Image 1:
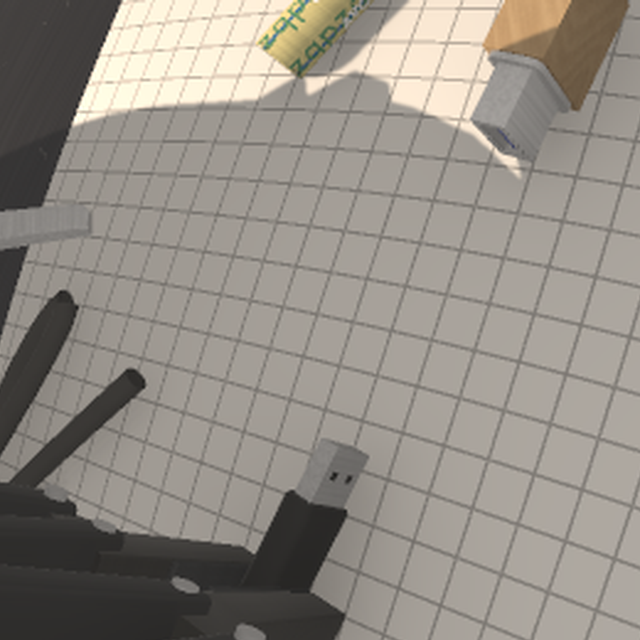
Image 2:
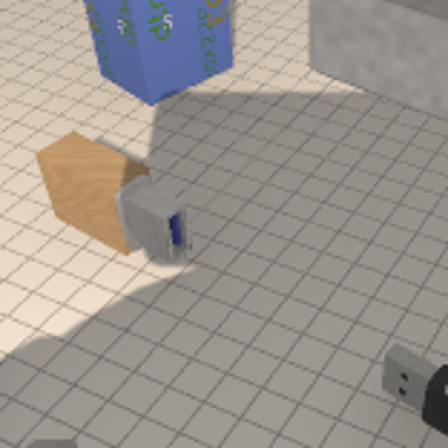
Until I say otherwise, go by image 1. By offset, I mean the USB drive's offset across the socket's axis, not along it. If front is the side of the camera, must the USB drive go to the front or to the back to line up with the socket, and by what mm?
To the front, 4.1 mm.
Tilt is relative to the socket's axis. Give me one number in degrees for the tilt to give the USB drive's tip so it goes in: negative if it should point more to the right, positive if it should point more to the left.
+3°
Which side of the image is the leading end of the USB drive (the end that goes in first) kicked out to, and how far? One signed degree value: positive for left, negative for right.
-3°
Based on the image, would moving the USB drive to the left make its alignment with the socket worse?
Yes
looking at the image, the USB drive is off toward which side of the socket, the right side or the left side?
the left side
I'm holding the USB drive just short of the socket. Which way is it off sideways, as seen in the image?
Left.
